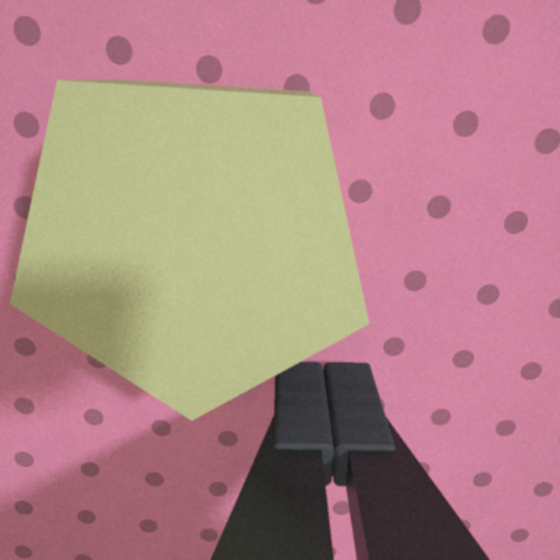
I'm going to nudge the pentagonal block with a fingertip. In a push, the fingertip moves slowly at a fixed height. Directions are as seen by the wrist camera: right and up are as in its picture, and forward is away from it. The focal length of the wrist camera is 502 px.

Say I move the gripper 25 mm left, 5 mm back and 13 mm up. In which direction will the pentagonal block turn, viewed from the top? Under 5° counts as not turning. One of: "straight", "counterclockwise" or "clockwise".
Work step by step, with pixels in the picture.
The push goes from (322, 378) to (206, 323).
In the picture, it goes mostly left.
The center of mass is at (203, 232). Projected to the push's height, it's at (210, 220).
The push's line passes below the center of mass.
Pushing left, below the center of mass, turns it clockwise.
Answer: clockwise

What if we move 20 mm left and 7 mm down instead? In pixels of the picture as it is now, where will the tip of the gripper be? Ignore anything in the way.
(231, 408)

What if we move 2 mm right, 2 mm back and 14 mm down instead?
(331, 446)

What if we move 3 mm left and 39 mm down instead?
(308, 553)

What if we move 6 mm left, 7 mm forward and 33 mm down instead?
(293, 513)

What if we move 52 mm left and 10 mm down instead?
(89, 424)
